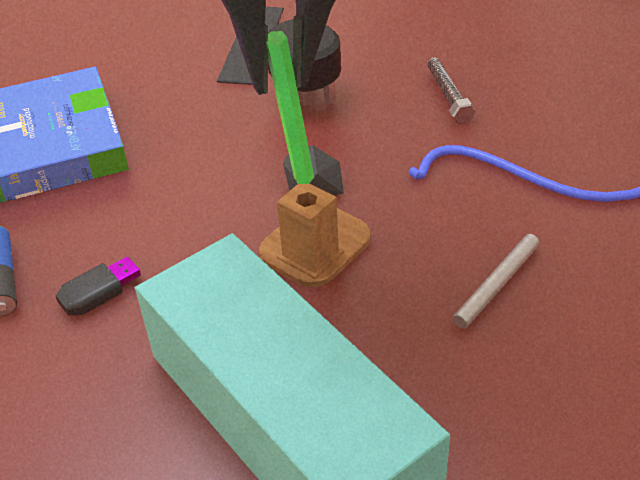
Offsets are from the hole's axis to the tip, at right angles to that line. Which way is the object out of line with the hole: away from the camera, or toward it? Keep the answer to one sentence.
It is out of line away from the camera.

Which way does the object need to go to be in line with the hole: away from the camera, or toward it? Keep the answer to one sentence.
It needs to go toward the camera.

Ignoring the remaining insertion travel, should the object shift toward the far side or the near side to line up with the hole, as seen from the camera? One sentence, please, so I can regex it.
It should shift toward the near side.

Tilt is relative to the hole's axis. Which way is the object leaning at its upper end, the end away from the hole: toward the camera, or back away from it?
Toward the camera

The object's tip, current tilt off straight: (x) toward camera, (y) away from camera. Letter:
y

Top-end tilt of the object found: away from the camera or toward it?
The top end is tilted 7° toward the camera.

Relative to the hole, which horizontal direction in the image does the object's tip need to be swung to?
Left
